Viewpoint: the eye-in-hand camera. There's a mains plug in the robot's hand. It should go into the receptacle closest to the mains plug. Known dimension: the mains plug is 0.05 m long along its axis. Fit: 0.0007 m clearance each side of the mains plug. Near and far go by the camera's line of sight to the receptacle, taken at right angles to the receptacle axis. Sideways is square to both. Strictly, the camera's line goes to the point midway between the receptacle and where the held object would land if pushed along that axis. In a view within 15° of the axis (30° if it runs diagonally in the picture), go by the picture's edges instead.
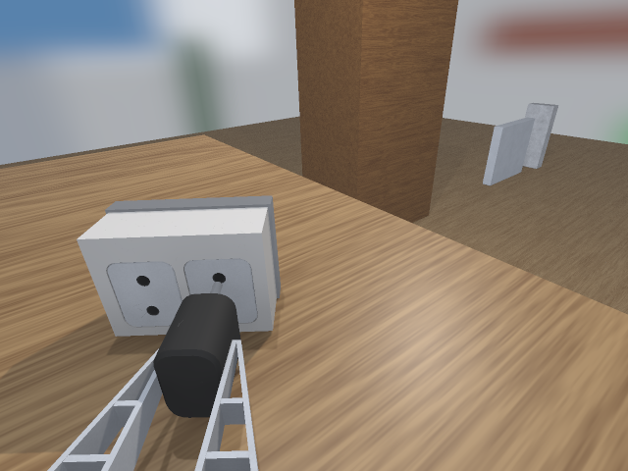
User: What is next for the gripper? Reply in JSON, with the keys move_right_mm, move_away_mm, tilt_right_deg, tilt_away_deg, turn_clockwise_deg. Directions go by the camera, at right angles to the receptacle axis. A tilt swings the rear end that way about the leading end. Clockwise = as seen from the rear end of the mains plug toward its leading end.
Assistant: {"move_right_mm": -0.4, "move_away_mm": 0.2, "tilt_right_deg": 0, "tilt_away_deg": 0, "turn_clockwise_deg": -1}
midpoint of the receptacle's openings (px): (222, 293)
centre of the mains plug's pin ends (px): (220, 300)
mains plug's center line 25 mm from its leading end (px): (208, 337)
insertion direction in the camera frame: [-0.02, -0.47, 0.88]
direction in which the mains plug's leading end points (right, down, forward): [-0.02, -0.47, 0.88]
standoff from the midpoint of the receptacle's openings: 5.2 mm
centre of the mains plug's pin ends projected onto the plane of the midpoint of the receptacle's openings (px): (223, 293)
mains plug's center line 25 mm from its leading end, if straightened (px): (208, 337)
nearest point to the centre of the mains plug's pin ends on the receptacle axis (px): (219, 300)
